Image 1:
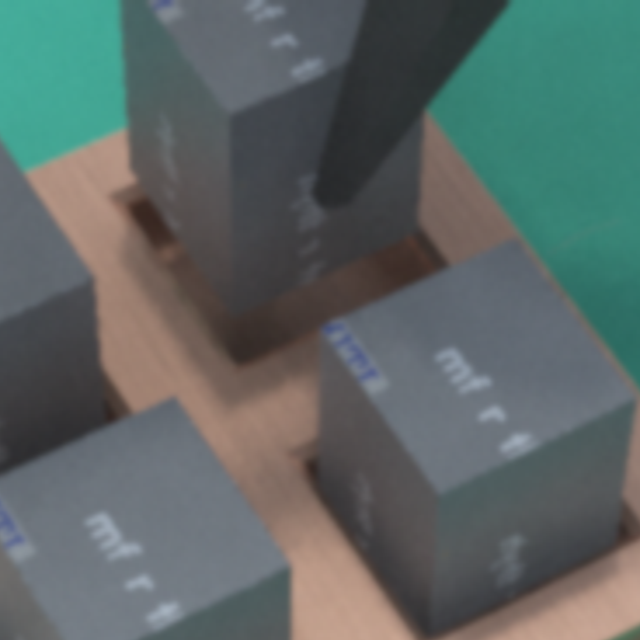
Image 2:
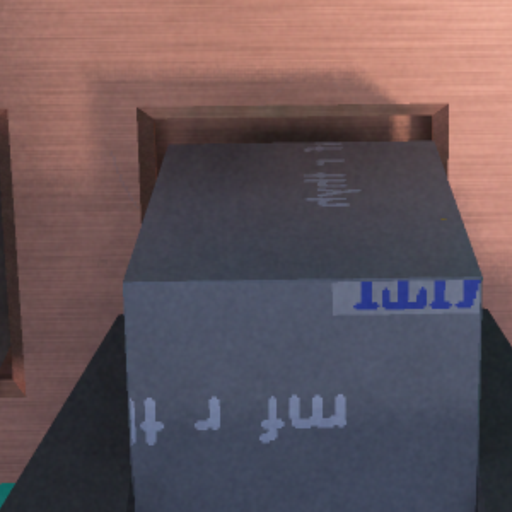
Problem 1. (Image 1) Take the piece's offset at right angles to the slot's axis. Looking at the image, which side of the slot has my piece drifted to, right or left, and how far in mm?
Left, 1 mm

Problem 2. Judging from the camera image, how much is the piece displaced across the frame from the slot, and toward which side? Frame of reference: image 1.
1 mm toward the left

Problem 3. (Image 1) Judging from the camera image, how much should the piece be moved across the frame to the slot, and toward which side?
1 mm toward the right
